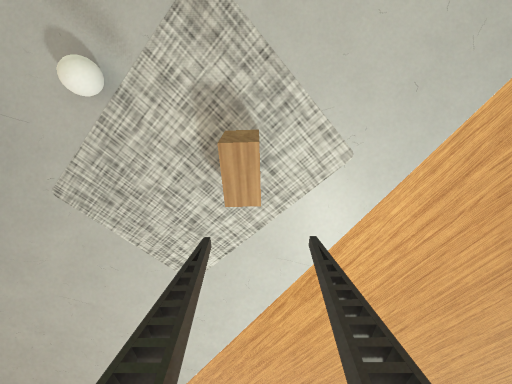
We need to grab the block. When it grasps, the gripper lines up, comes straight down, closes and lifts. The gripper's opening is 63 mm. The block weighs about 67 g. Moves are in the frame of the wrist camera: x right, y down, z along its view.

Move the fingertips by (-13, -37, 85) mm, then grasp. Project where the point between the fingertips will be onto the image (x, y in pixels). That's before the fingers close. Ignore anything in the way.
(245, 186)

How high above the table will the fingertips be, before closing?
30 mm

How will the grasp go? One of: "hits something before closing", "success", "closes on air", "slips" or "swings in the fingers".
success

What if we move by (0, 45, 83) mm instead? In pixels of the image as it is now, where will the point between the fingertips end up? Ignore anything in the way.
(258, 266)

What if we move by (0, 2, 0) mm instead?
(259, 245)

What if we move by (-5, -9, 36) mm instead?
(253, 219)

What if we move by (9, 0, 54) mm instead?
(269, 227)

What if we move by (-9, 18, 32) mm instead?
(247, 254)

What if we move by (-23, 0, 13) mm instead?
(226, 236)

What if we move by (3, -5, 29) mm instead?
(263, 226)

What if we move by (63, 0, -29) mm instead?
(384, 254)
